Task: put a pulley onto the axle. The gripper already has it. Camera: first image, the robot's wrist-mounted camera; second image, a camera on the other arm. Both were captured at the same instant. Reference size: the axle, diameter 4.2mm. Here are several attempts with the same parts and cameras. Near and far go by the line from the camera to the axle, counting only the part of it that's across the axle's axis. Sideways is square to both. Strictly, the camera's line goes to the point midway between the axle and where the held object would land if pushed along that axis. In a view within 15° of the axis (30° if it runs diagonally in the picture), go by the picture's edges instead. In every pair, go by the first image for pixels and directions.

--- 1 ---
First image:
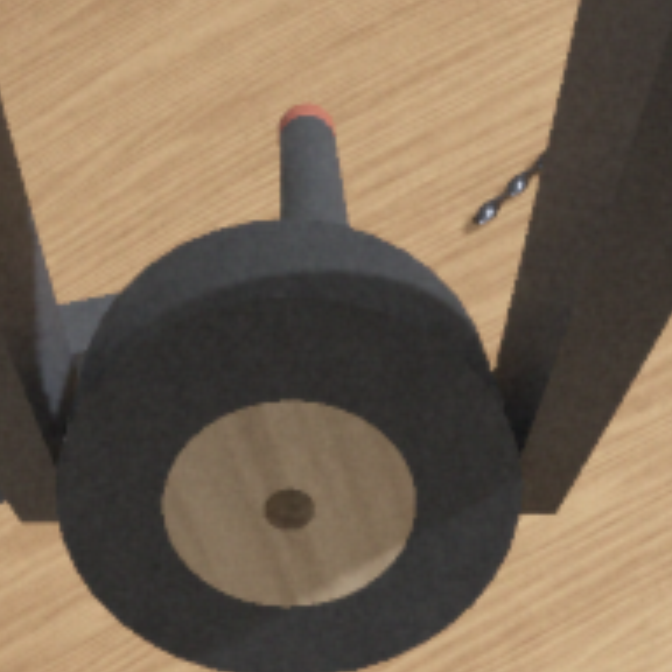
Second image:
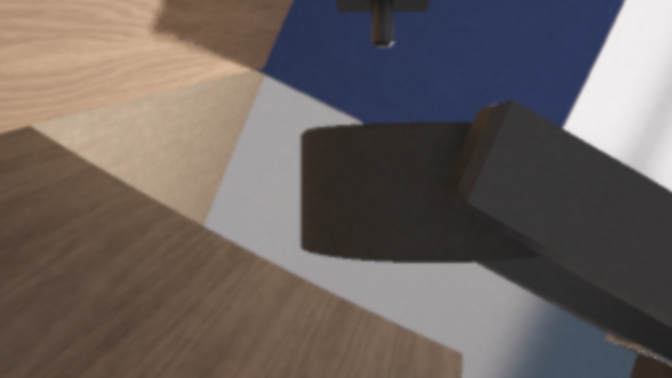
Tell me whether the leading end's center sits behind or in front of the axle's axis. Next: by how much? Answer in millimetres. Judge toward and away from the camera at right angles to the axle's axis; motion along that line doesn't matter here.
In front, 7.6 mm

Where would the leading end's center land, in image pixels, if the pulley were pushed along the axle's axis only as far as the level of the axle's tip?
(285, 343)

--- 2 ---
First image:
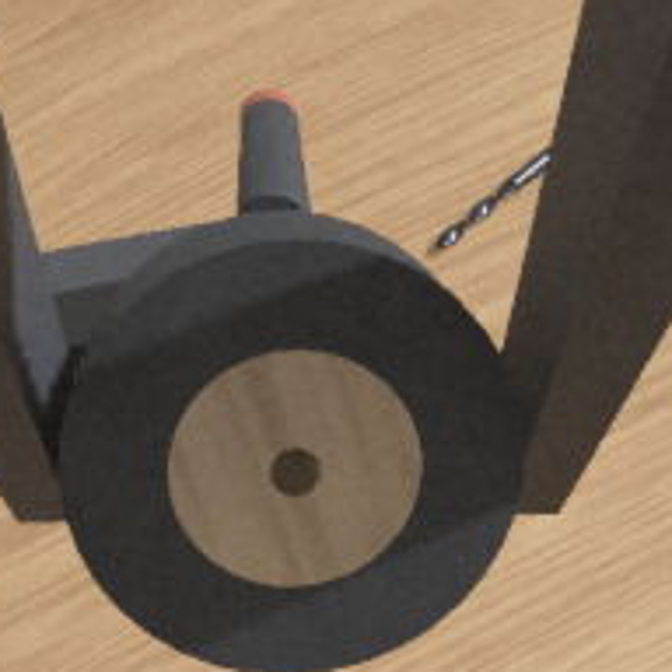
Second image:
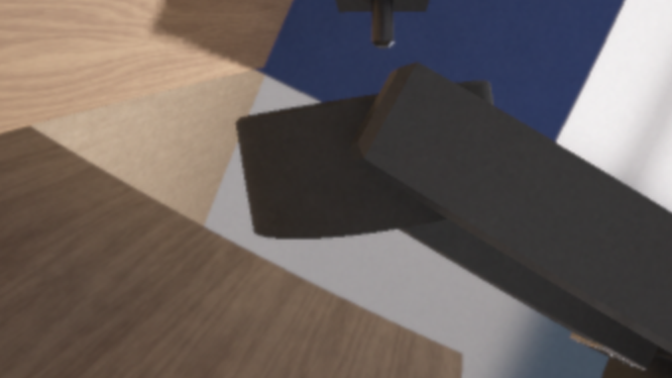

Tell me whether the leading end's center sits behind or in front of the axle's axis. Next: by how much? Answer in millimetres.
Behind, 4.0 mm

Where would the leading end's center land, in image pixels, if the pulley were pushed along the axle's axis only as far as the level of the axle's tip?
(278, 372)

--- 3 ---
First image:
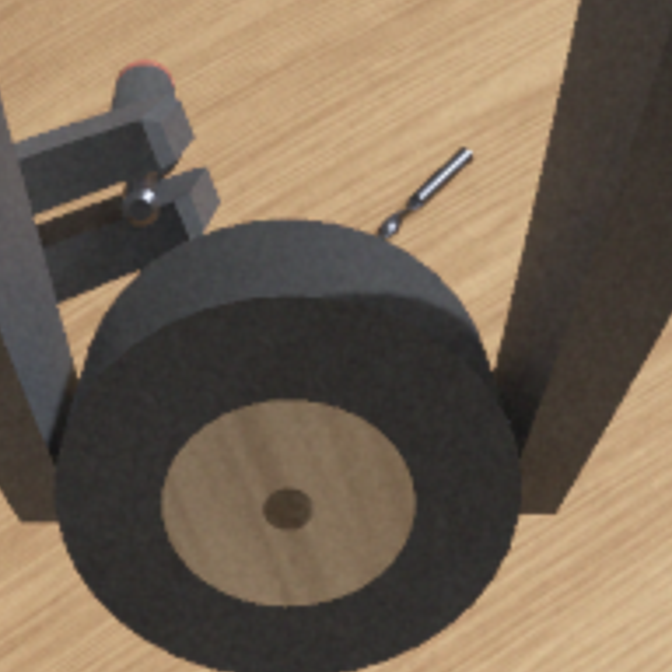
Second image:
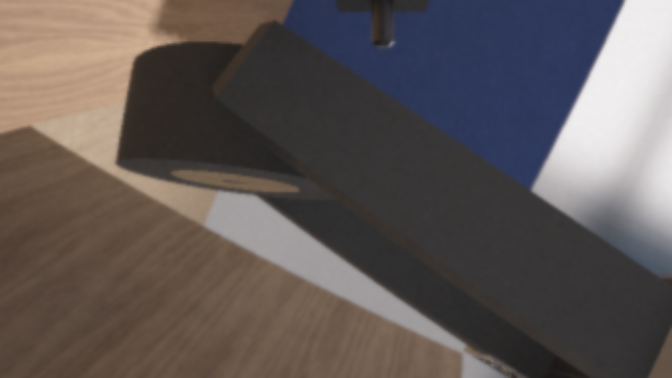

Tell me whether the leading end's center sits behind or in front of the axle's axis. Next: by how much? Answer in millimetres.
Behind, 24.6 mm

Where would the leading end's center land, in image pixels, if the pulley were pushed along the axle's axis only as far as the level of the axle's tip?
(281, 390)

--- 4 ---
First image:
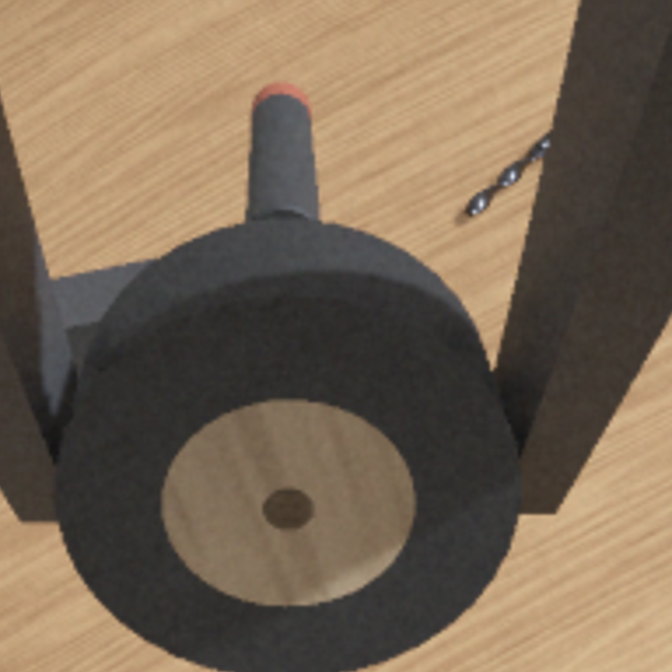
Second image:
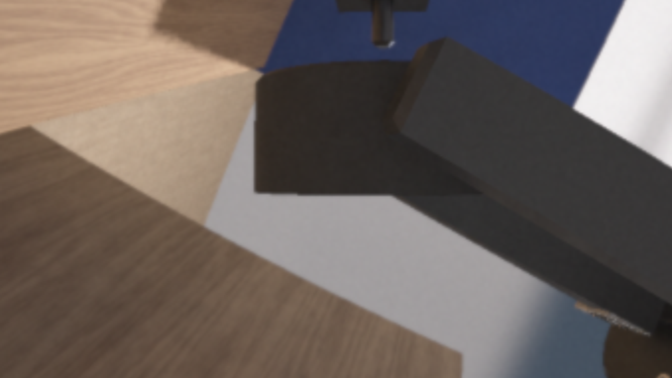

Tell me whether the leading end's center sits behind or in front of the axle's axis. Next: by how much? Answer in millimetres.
0.0 mm

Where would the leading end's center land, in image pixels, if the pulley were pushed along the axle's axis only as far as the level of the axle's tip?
(286, 379)

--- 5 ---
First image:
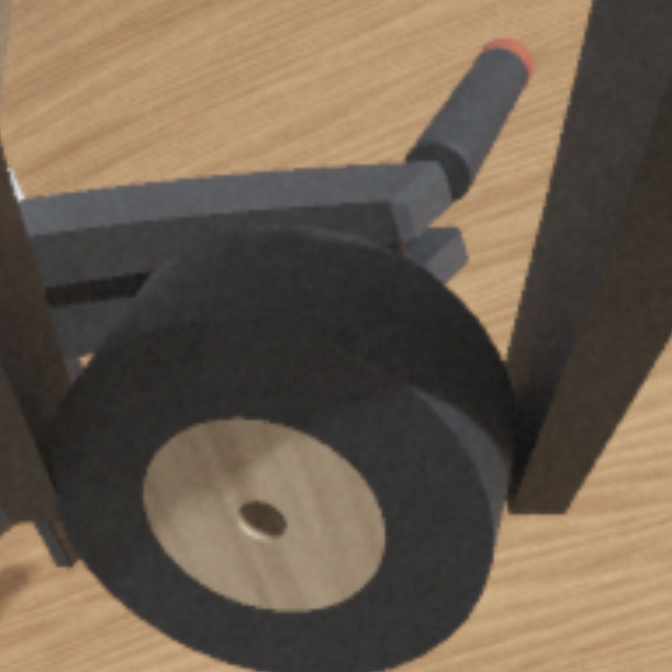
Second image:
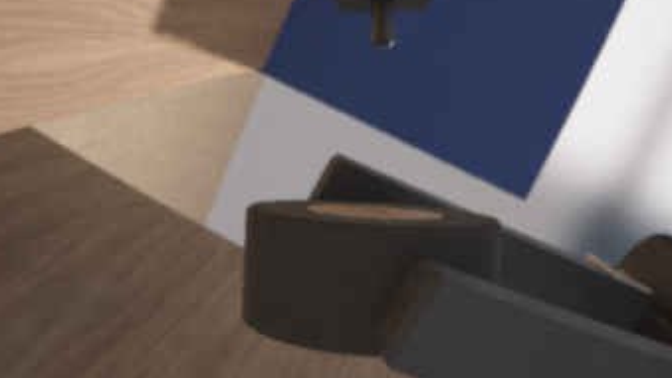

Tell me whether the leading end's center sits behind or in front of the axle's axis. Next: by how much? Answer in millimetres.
Behind, 0.7 mm

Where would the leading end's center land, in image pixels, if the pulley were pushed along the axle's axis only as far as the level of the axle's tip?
(377, 292)

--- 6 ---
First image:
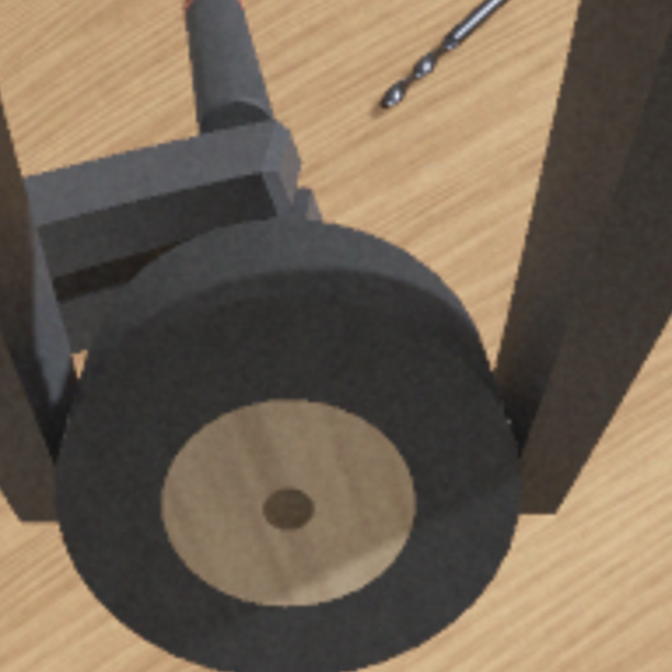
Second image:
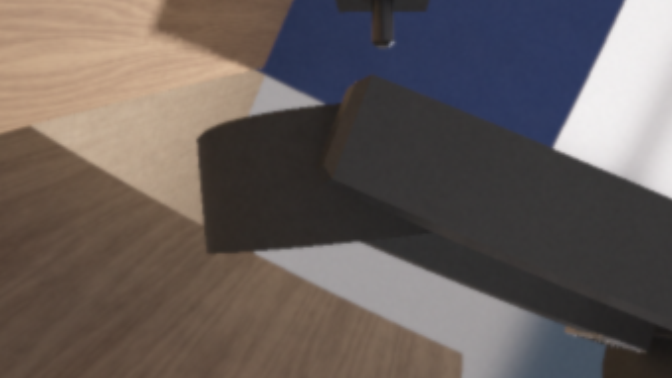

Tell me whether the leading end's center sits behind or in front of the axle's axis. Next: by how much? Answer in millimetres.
Behind, 10.5 mm

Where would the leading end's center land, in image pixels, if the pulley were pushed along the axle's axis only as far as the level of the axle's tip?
(274, 338)
